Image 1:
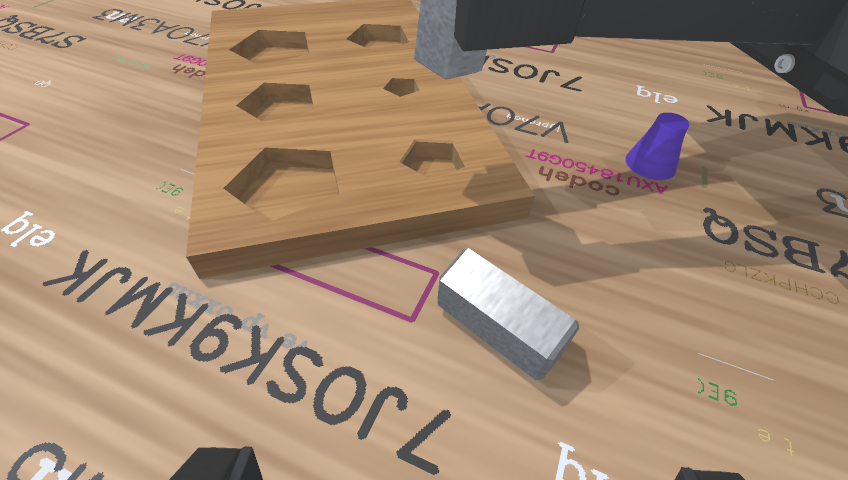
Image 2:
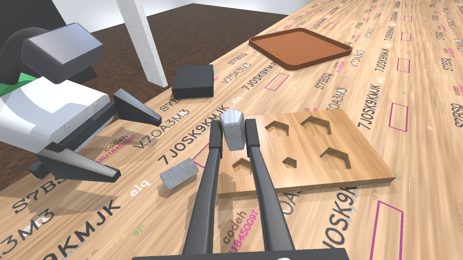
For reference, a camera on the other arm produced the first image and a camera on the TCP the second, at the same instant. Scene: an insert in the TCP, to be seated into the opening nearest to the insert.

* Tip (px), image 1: x=448, y=62
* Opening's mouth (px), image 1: x=433, y=157
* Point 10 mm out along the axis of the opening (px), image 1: x=435, y=133
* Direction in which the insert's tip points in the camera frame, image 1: [-0.12, 0.59, 0.80]
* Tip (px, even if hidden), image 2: x=236, y=143
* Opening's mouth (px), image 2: x=243, y=167
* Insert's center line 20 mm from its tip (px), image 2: x=233, y=128
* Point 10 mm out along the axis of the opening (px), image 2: x=243, y=161
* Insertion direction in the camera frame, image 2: [0.03, 0.70, 0.71]
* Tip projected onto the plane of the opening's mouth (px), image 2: x=237, y=168
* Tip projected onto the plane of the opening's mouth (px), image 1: x=440, y=167
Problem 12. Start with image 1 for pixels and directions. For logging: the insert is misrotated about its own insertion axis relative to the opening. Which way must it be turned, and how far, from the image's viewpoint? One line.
counterclockwise 3 degrees
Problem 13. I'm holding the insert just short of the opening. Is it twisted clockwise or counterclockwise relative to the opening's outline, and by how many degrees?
Clockwise, 3 degrees.
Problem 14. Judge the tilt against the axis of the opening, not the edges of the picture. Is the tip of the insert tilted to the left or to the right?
The tip is tilted to the left.
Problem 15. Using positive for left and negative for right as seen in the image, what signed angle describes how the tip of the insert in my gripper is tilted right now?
6°
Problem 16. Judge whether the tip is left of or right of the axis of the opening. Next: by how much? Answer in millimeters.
2.6 mm right
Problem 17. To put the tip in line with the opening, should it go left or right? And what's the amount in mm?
2.6 mm left
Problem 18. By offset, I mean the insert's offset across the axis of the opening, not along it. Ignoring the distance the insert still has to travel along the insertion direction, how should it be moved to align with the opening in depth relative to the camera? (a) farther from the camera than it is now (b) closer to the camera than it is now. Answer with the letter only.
a
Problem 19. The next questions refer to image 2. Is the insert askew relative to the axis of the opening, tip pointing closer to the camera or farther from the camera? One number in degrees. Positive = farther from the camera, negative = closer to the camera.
5
